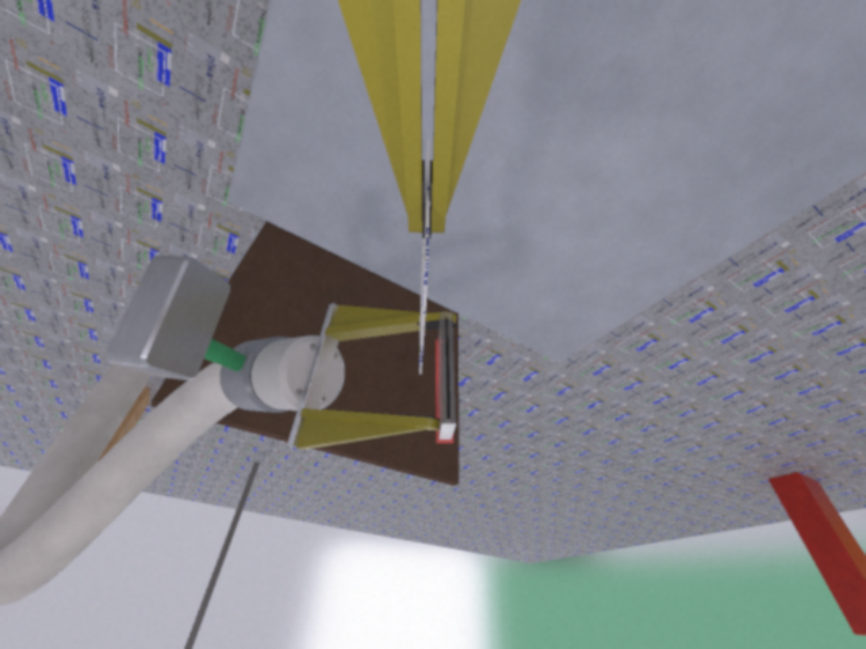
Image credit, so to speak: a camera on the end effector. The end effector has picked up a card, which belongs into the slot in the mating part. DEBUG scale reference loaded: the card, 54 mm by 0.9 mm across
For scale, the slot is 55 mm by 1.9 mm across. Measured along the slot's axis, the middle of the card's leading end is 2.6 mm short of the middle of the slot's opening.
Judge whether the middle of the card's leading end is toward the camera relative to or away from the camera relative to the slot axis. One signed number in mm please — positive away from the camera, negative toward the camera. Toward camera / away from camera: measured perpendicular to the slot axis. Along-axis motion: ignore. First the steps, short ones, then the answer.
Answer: Tip at (421, 325), slot at (447, 363)
Gap along the axis ≈ 2.6 mm
Pushed straight in, it lands at (421, 327)
Its miss has a component of 34.7 px away from the camera
Scale that way ≈ 1.75 px/mm
Offset = 34.7 / 1.75 = 19.8 mm
=> +19.8
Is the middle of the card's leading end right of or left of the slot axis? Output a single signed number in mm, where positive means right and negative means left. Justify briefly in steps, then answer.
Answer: Tip at (421, 325), slot at (447, 363)
Gap along the axis ≈ 2.6 mm
Pushed straight in, it lands at (421, 327)
Its miss has a component of 28.5 px left
Scale that way ≈ 1.94 px/mm
Offset = 28.5 / 1.94 = 14.7 mm
=> -14.7
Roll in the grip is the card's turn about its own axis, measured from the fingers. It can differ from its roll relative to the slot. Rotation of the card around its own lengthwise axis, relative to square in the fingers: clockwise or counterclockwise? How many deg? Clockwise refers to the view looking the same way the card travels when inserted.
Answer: 0°
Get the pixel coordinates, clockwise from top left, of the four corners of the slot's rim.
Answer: (444, 317), (448, 317), (450, 418), (446, 417)
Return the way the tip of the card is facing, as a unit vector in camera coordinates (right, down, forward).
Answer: [-0.05, 0.48, 0.87]
